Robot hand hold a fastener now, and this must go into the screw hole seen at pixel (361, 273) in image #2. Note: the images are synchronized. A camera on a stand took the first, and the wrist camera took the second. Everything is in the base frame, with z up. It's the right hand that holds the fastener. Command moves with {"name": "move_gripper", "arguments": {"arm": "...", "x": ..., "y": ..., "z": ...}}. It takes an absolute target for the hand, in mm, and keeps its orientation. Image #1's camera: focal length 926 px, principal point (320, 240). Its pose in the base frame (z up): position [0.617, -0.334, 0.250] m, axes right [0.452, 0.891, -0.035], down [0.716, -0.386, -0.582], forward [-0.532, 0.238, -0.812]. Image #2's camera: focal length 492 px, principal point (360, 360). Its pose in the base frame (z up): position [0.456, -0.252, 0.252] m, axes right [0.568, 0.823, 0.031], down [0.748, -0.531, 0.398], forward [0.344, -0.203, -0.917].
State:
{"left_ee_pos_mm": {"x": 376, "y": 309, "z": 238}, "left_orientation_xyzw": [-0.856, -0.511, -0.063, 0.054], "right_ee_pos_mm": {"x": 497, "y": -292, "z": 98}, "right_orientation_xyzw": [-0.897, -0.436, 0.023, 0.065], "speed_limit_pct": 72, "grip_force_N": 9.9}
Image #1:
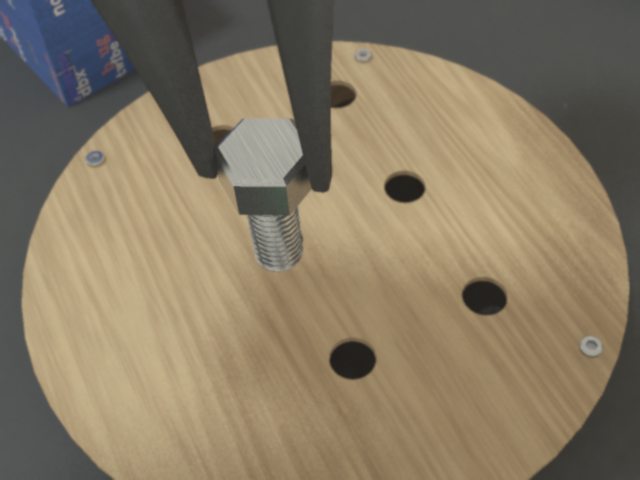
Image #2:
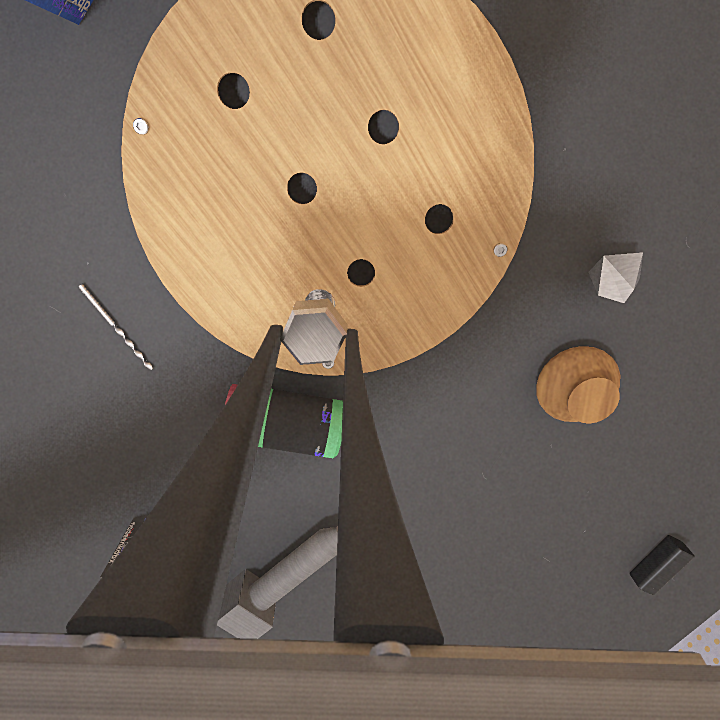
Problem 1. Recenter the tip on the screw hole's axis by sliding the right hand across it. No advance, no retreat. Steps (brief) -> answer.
Now at {"x": 497, "y": -292, "z": 98}
Move by {"x": 10, "y": 14, "z": 0}
x: 497 + 10 = 507
y: -292 + 14 = -278
z: 98 + 0 = 98
So: {"name": "move_gripper", "arguments": {"arm": "right", "x": 507, "y": -278, "z": 98}}
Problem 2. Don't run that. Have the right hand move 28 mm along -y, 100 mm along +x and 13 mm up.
{"name": "move_gripper", "arguments": {"arm": "right", "x": 597, "y": -320, "z": 111}}
